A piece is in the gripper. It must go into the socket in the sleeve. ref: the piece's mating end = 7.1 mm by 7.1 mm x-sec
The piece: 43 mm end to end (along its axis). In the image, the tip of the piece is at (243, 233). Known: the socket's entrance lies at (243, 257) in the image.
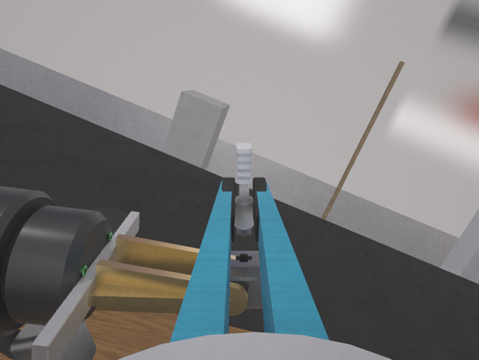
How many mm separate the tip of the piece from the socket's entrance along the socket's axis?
15.7 mm

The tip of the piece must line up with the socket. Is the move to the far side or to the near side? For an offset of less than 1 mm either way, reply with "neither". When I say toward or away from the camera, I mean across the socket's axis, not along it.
far side

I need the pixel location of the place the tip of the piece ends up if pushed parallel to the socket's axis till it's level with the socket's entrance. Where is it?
(243, 261)

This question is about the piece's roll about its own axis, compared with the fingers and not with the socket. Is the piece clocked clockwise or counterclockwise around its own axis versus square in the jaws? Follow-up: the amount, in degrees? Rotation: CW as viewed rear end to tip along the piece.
Unclear from this view: probably between 28° clockwise and 5° counterclockwise. A closer look or another angle would help.

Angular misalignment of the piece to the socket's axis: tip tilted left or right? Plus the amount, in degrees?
0°

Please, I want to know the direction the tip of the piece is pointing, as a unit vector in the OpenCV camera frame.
[0.00, 0.95, 0.30]

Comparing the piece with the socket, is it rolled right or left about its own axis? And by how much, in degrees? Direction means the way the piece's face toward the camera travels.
Unclear from this view: somewhere between 17° left and 16° right. I'd look again from closer, or from another side.

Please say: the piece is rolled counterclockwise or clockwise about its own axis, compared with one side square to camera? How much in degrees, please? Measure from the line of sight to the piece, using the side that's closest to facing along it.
Unclear from this view: somewhere between 15° clockwise and 17° counterclockwise. I'd look again from closer, or from another side.

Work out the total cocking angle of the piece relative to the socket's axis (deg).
0°
